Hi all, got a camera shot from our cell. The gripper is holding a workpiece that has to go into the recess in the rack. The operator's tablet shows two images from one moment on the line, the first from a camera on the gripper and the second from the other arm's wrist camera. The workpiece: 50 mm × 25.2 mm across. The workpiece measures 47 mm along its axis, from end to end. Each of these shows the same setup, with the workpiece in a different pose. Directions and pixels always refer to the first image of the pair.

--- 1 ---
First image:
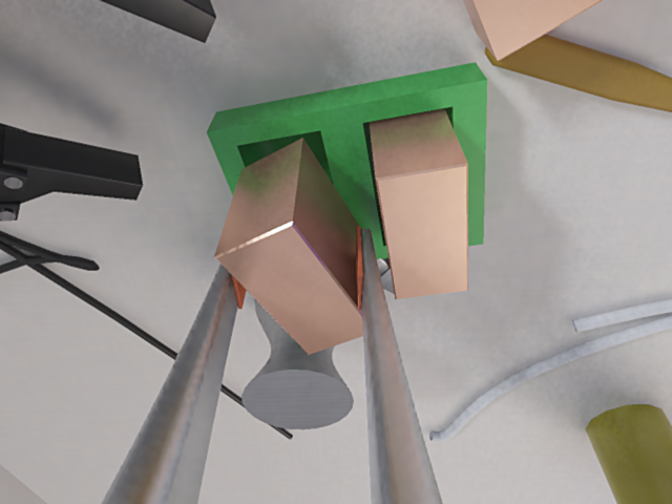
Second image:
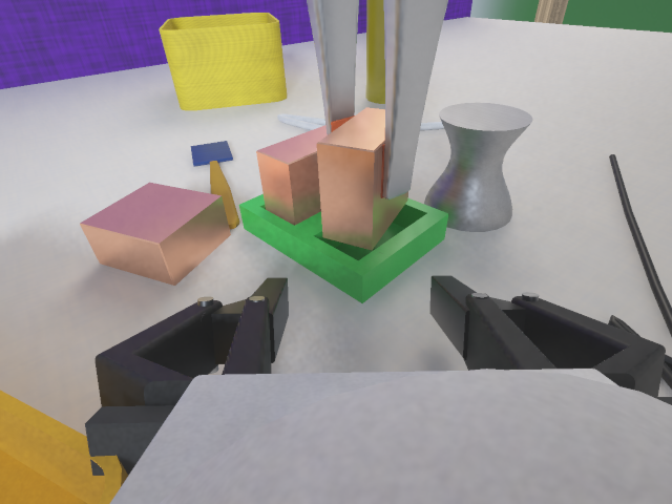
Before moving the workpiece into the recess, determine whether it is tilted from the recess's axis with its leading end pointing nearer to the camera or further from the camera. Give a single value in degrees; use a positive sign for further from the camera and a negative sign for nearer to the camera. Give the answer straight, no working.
0
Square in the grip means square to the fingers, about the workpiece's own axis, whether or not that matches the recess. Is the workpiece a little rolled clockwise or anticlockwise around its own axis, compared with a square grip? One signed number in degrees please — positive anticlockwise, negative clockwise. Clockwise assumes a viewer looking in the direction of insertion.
28
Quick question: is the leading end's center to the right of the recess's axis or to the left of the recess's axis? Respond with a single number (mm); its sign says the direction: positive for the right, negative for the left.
4.2
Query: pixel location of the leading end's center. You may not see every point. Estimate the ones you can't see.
[309, 206]
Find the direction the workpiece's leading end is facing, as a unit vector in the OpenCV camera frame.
[0.00, -0.66, 0.75]

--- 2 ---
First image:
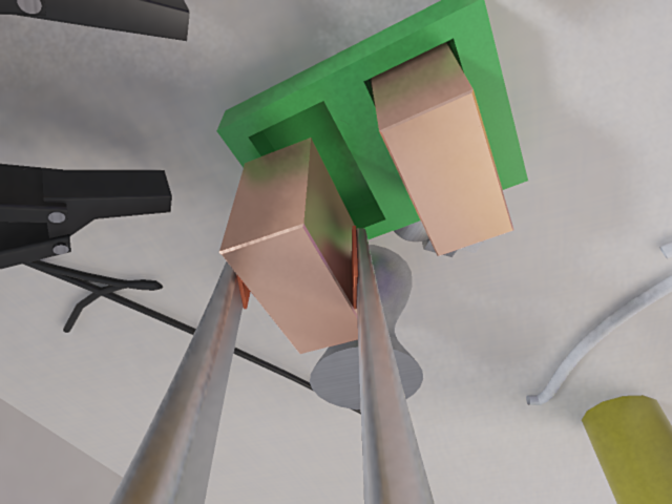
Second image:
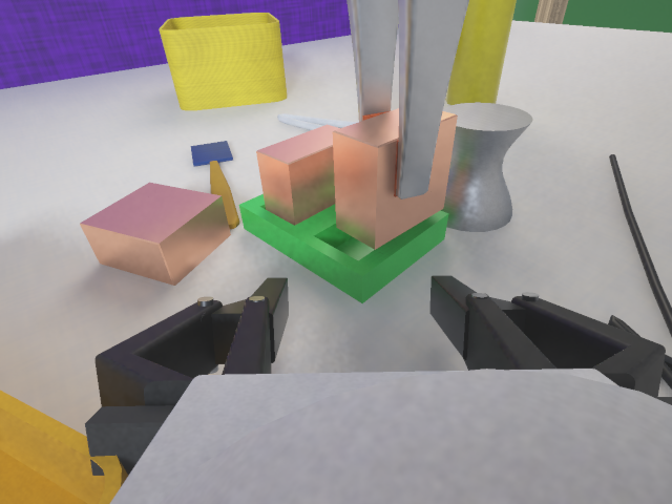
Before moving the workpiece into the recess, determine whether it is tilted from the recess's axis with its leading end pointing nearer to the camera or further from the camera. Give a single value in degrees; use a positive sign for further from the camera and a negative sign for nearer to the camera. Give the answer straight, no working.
0
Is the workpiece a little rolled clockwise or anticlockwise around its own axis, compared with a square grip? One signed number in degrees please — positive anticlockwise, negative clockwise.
22
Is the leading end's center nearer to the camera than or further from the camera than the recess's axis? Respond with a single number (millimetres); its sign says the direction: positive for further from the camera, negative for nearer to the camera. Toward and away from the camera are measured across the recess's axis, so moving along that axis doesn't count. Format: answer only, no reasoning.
8.1
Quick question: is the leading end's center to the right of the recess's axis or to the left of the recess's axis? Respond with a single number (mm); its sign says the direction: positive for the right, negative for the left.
-4.5
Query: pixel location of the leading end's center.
[308, 205]
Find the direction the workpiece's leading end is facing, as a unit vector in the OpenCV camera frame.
[-0.01, -0.67, 0.75]

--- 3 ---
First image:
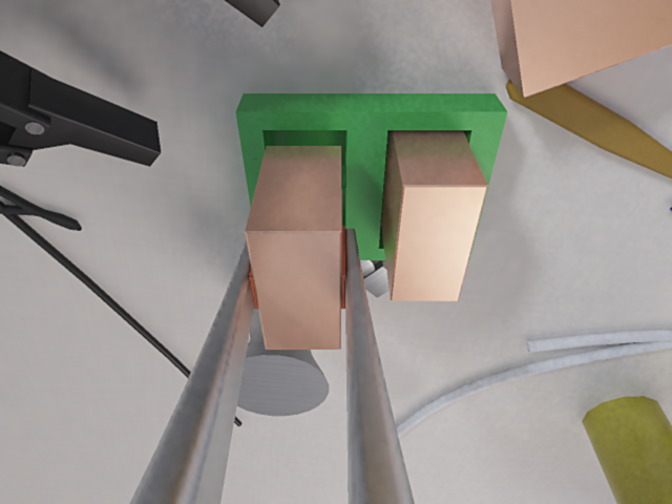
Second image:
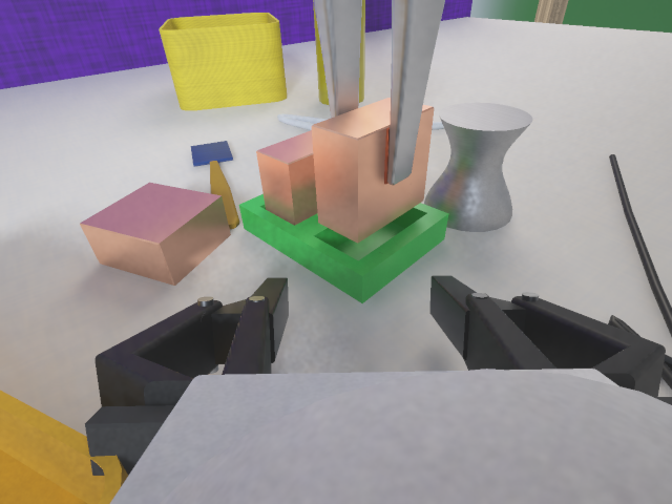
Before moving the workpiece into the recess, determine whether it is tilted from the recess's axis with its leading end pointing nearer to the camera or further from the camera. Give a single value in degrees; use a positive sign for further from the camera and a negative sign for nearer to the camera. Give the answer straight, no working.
0
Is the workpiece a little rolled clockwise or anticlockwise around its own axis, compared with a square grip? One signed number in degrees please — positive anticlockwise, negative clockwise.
0
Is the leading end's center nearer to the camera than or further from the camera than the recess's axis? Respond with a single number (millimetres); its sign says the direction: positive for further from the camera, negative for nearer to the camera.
0.0
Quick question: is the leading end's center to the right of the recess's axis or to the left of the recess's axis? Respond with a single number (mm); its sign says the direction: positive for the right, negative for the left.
0.0
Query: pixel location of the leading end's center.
[307, 206]
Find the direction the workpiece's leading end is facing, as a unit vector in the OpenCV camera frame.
[0.00, -0.66, 0.75]

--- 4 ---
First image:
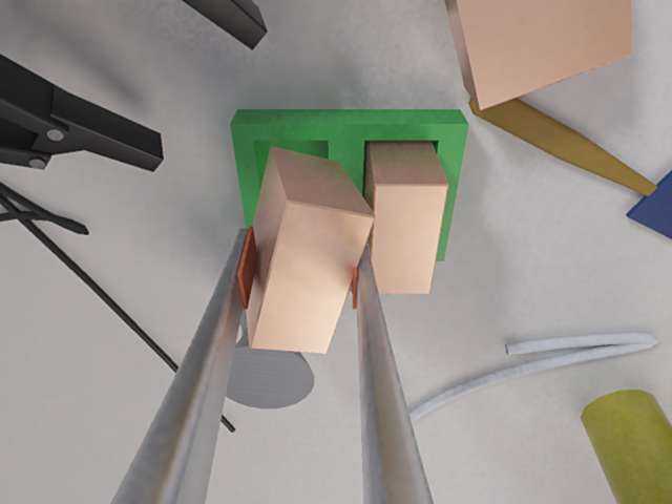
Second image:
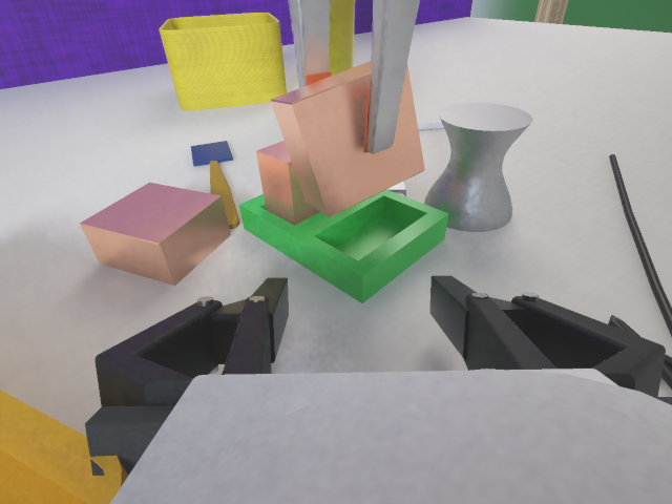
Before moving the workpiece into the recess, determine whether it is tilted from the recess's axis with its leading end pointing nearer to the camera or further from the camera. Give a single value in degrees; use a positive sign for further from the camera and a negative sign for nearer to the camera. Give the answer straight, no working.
9
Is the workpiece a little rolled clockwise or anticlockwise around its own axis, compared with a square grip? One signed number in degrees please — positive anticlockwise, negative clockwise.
-17
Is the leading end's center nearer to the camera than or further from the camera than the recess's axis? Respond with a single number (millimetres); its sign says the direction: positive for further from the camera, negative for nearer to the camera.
-6.6
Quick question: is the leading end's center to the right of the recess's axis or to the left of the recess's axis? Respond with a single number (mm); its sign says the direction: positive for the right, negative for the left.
-1.5
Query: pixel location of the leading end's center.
[288, 216]
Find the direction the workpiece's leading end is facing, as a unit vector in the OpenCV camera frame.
[-0.22, -0.50, 0.84]
